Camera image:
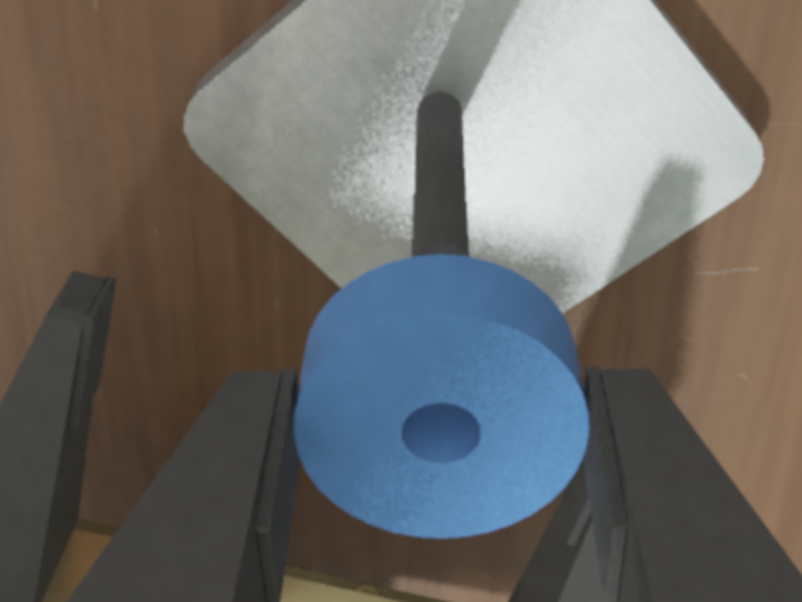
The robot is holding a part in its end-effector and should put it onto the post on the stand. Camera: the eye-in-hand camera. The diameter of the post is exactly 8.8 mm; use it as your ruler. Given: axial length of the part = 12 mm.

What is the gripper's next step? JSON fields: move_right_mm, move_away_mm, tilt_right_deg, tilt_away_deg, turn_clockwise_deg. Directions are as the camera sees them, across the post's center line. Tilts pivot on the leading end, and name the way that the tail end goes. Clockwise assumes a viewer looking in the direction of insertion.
{"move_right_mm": 0.1, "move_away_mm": -0.1, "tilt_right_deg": 0, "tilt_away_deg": 0, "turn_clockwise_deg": 0}
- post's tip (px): (440, 267)
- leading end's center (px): (440, 366)
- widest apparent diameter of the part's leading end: 271 px
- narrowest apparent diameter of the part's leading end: 213 px
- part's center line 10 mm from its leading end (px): (441, 419)
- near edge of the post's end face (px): (440, 243)
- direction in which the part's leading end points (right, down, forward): [0.00, -0.49, 0.87]
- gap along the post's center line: 22.7 mm
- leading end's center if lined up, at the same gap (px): (441, 366)
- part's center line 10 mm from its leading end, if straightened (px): (441, 419)
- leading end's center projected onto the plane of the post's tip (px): (440, 268)
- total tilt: 0°
